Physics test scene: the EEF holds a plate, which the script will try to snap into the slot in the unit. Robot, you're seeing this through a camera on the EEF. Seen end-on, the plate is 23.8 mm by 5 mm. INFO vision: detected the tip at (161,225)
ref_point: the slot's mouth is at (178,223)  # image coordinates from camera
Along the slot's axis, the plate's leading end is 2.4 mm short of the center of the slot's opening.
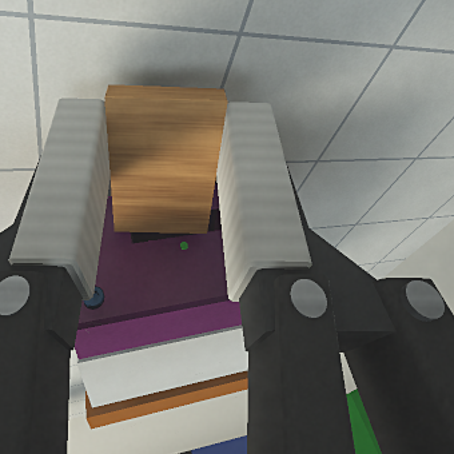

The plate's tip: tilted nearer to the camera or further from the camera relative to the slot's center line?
nearer

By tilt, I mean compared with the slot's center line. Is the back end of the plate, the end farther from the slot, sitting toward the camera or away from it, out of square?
Away from it

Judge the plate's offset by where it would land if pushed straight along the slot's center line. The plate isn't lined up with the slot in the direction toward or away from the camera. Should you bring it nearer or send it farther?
Farther

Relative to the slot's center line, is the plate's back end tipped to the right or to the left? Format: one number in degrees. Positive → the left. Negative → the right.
3

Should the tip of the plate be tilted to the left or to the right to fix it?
The tip should be tilted to the left.

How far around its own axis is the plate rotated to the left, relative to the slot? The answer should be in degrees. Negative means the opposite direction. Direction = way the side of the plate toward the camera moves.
12
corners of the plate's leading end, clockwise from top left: (116,216), (205,218), (206,234), (114,232)
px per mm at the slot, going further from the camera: 3.2
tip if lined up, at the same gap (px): (179,218)
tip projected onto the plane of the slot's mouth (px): (160,230)
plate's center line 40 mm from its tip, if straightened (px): (172,108)
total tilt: 7 degrees
